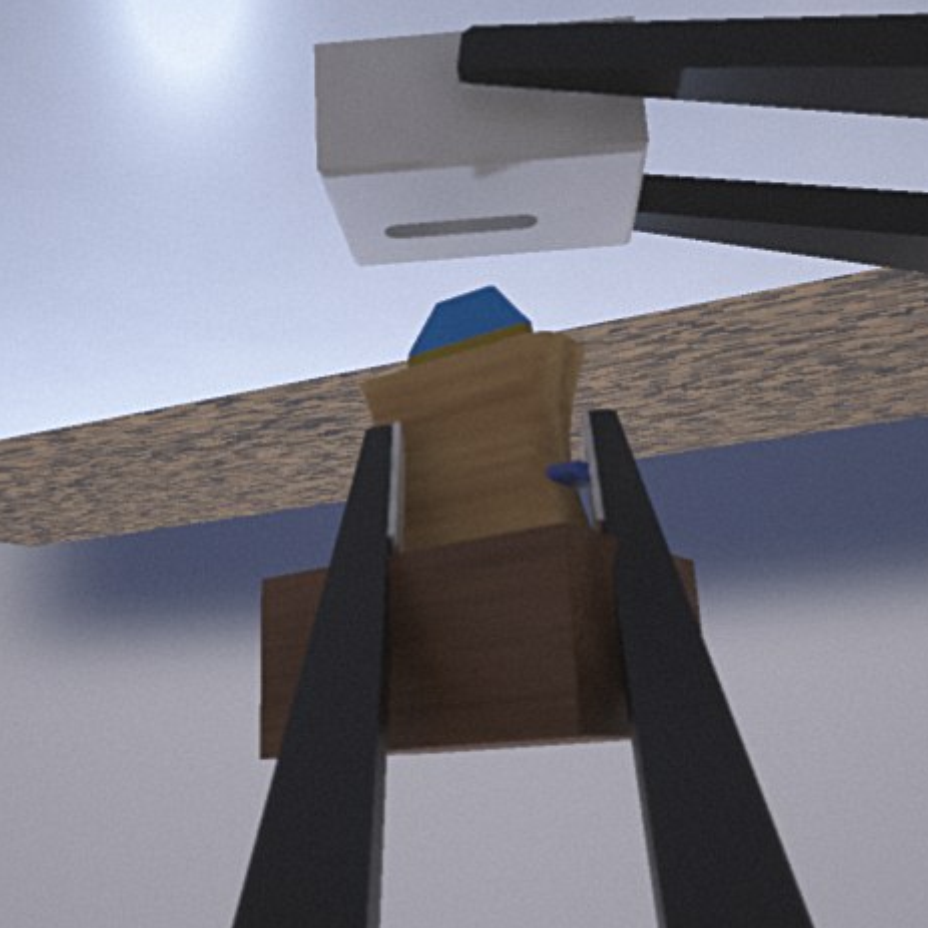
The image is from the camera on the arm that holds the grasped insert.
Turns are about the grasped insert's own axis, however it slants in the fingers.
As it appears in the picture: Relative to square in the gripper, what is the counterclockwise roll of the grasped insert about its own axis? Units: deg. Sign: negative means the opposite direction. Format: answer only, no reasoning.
+30.9
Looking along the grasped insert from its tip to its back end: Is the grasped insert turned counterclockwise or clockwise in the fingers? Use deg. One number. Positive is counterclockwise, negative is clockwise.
-30.9
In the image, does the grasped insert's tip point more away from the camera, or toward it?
away
